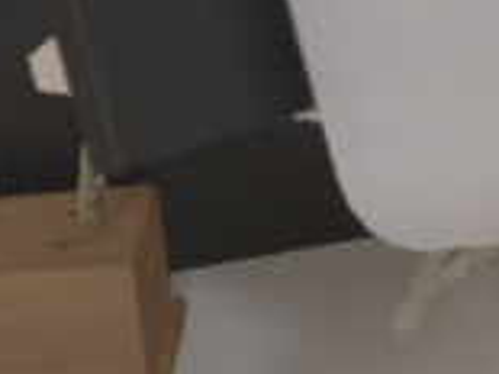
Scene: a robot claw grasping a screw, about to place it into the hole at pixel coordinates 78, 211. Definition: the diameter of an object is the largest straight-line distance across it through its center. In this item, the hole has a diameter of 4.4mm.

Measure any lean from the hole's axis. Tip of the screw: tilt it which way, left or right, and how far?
11.6° to the right

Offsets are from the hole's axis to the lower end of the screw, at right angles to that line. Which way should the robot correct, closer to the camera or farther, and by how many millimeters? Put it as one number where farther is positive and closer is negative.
+16.3 mm

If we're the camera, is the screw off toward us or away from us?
toward us

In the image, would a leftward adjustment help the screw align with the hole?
Yes
